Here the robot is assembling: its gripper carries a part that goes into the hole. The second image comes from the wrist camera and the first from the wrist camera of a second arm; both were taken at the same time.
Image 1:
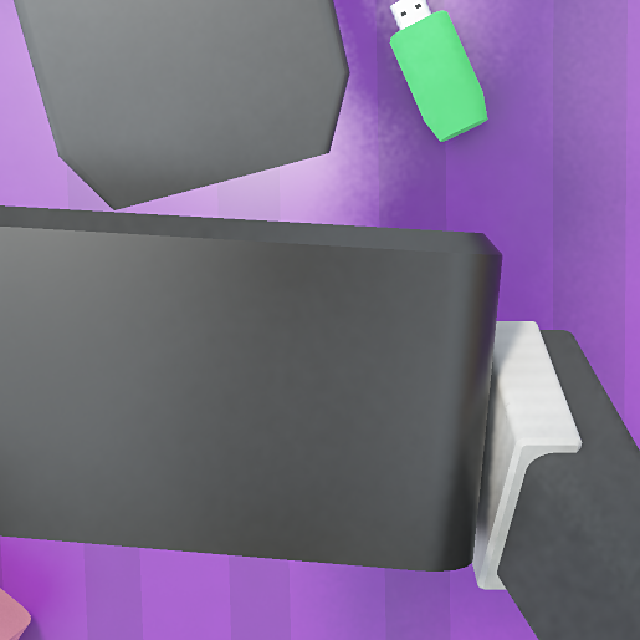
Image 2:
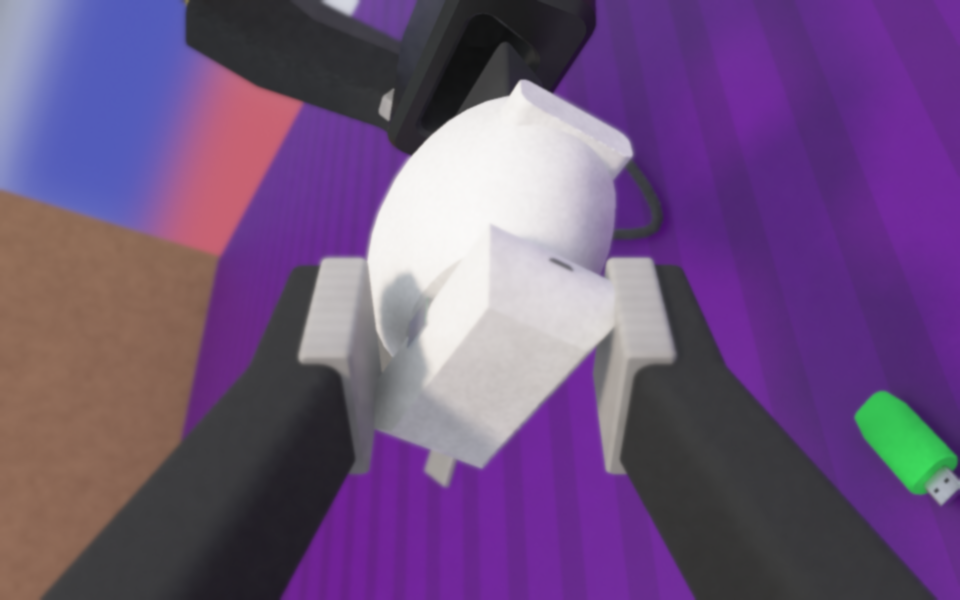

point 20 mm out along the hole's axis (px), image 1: (238, 21)
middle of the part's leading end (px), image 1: (225, 180)

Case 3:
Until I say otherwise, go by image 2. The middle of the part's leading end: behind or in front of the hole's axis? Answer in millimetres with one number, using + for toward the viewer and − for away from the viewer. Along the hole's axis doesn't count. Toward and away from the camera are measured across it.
-0.2

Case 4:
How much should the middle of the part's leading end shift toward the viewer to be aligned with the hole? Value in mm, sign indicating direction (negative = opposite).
0.2
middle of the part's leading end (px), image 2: (487, 105)
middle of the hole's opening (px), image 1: (227, 218)
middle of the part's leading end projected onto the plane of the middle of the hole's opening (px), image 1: (223, 218)

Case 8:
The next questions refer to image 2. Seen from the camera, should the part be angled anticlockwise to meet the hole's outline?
Yes

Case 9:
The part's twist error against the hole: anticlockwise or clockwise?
The twist error is clockwise.
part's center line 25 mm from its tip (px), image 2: (487, 170)
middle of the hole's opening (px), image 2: (478, 89)

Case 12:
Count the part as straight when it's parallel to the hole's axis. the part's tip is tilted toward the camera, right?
no

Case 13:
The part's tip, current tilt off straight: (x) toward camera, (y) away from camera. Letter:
y
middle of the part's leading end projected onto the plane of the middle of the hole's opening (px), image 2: (488, 90)
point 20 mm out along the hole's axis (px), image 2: (472, 164)
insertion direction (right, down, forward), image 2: [0.05, -0.85, 0.52]
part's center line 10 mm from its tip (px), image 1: (201, 86)

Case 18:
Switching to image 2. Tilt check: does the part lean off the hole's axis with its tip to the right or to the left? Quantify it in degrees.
1 degree left

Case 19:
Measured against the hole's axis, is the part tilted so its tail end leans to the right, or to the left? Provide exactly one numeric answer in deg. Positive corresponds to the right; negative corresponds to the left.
1
